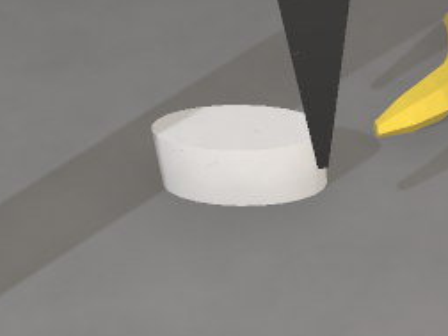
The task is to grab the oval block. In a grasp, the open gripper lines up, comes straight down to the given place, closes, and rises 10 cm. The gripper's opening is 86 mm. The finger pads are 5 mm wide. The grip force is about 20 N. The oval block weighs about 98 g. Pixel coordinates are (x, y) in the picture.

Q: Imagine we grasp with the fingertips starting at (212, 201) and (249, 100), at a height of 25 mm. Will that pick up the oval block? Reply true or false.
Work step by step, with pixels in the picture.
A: Way in: clear.
The fingers overlap it by 14 mm from their tips.
Width at the pads: 38 mm
Once gripped, the pads press on it head-on.
Weight: about 98 g
Center of mass: (241, 155), 4 mm horizontally from the middle of where it's gripped
The pads can hold that.
Answer: true
